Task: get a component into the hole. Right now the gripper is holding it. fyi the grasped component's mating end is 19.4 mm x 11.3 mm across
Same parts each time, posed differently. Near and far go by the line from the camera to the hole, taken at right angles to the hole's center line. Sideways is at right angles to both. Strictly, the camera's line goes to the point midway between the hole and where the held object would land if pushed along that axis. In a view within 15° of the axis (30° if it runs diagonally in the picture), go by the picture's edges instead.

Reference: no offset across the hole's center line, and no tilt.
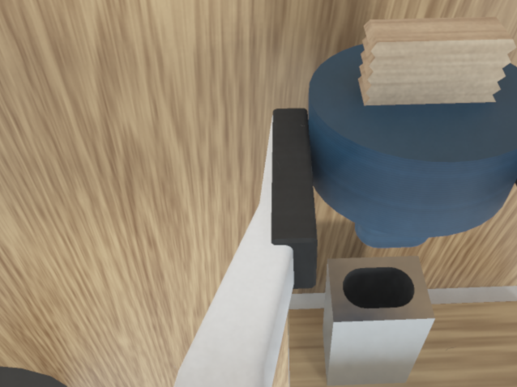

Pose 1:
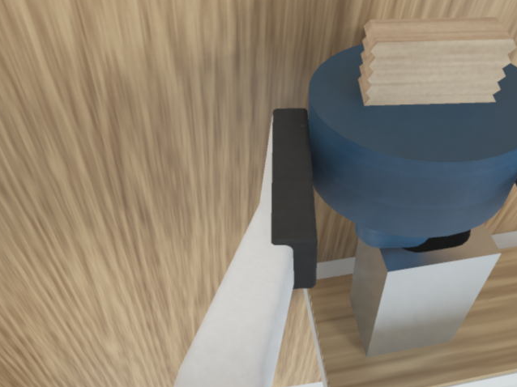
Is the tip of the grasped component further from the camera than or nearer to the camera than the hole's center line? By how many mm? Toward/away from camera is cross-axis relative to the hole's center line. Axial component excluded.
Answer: Nearer, 5 mm
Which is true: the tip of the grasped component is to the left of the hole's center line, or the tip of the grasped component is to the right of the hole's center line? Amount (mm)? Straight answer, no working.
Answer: Left, 9 mm
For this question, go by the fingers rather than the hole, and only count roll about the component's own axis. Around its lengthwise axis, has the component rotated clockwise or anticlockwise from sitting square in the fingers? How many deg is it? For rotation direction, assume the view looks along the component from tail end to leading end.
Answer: 0 deg
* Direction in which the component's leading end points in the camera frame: [0.01, 0.70, 0.71]

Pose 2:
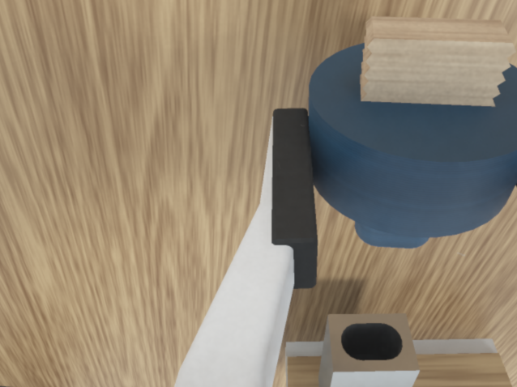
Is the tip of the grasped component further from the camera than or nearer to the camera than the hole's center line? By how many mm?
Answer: Nearer, 4 mm
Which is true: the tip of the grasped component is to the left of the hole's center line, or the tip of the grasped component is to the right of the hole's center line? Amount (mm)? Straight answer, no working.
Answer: Left, 3 mm
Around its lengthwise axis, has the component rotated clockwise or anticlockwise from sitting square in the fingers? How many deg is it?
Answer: Clockwise, 6 deg
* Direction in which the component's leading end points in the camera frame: [0.01, 0.71, 0.71]

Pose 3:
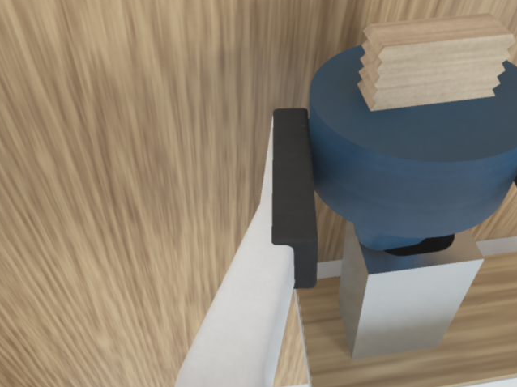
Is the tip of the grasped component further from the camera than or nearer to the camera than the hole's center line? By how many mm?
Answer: Nearer, 2 mm
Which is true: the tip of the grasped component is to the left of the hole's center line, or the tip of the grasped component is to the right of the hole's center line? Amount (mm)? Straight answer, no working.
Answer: Left, 5 mm
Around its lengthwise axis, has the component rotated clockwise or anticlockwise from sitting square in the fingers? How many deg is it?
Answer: Anticlockwise, 9 deg
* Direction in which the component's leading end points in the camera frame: [0.00, 0.71, 0.71]

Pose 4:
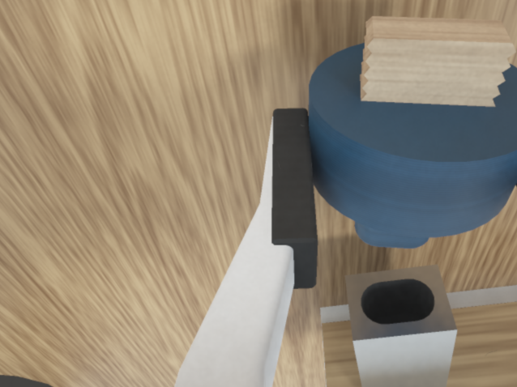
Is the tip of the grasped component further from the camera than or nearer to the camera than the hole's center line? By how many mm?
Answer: Further, 4 mm
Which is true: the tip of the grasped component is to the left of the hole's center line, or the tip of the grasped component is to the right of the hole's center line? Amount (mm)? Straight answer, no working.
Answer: Left, 1 mm
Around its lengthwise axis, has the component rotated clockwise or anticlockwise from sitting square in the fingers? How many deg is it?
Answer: Clockwise, 7 deg
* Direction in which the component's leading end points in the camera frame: [0.01, 0.71, 0.71]

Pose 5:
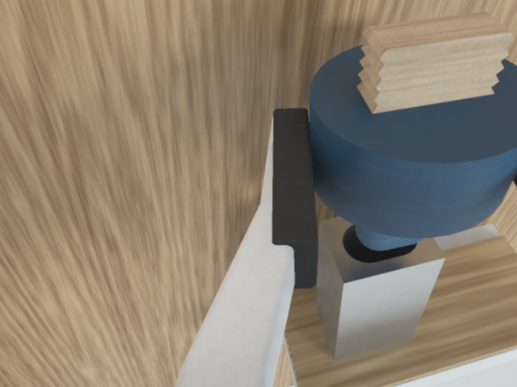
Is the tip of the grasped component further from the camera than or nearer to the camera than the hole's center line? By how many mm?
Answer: Nearer, 4 mm
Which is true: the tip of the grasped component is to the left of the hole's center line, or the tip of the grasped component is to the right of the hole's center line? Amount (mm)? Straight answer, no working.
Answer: Right, 2 mm
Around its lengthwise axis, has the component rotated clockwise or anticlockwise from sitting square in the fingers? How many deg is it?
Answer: Anticlockwise, 12 deg
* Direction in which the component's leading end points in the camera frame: [0.00, 0.70, 0.71]

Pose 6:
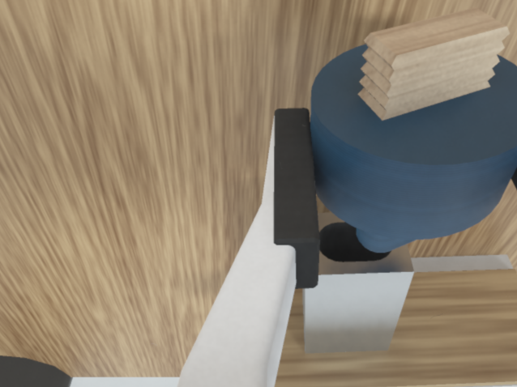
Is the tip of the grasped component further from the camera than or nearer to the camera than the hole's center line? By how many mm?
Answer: Nearer, 3 mm
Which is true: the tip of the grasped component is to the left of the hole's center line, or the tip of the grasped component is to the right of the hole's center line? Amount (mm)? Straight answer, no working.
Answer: Right, 9 mm
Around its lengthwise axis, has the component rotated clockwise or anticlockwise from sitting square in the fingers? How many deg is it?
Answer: Anticlockwise, 23 deg
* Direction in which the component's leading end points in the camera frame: [0.00, 0.70, 0.71]
